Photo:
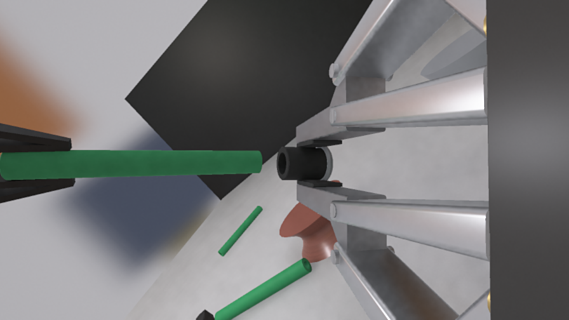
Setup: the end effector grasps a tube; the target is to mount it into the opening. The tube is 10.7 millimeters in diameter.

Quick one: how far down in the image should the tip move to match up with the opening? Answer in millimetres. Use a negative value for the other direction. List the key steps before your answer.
Tip at [258, 162], opening at [282, 163]
Gap along the axis ≈ 12.7 mm
Pushed straight in, it lands at [283, 162]
Its miss has a component of 1.1 px up in the image
Scale that way ≈ 2.01 px/mm
Offset = 1.1 / 2.01 = 0.5 mm
Answer: 0.5

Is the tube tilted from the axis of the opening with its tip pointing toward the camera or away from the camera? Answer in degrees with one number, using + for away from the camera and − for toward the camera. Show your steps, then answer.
If it were straight, the tube would be seen about 73° from end-on
It's seen about 70° from end-on
Its back end leans 73 - 70 = 3° toward the camera, so its tip points away from the camera
Answer: 3

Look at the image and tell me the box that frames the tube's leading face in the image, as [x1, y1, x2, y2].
[254, 150, 262, 173]

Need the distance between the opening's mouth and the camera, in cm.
14.5 cm

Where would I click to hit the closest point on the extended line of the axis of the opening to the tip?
[257, 163]
